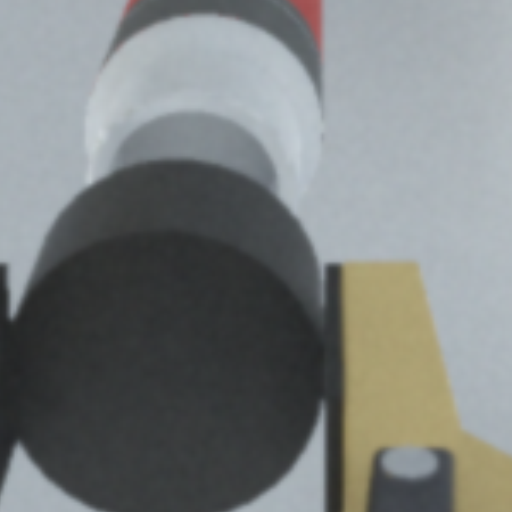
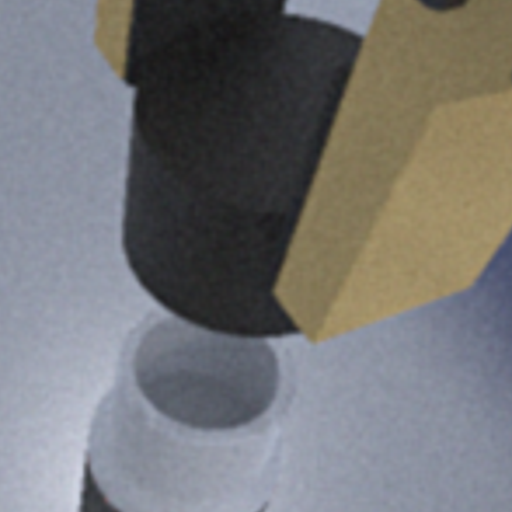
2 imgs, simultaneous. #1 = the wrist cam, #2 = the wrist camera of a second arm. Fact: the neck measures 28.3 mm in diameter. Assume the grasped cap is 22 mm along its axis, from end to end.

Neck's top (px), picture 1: (192, 192)
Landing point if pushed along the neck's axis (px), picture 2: (211, 364)
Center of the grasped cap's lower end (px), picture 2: (247, 239)
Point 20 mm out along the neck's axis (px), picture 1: (180, 257)
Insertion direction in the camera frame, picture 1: [0.00, -0.29, 0.96]
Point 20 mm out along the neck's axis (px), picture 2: (231, 283)
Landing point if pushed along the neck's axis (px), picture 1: (195, 199)
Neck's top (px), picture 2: (207, 368)
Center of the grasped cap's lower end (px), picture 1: (178, 293)
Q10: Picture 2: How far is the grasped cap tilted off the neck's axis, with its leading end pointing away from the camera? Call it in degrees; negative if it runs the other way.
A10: 1
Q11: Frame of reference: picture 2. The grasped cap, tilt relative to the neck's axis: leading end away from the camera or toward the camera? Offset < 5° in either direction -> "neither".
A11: neither
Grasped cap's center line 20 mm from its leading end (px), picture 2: (276, 118)
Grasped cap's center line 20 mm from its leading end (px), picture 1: (164, 373)
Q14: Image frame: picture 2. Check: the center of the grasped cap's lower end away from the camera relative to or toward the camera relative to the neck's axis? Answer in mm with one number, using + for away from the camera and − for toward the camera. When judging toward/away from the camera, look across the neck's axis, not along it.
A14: 0.9
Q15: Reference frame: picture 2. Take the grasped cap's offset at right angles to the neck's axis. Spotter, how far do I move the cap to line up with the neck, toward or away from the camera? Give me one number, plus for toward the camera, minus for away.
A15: +0.9 mm
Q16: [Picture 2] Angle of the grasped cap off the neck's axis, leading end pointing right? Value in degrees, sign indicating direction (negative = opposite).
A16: 2
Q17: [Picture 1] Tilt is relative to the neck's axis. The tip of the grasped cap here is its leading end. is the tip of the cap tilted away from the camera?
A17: yes
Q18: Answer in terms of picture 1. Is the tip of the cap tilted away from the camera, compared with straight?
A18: Yes
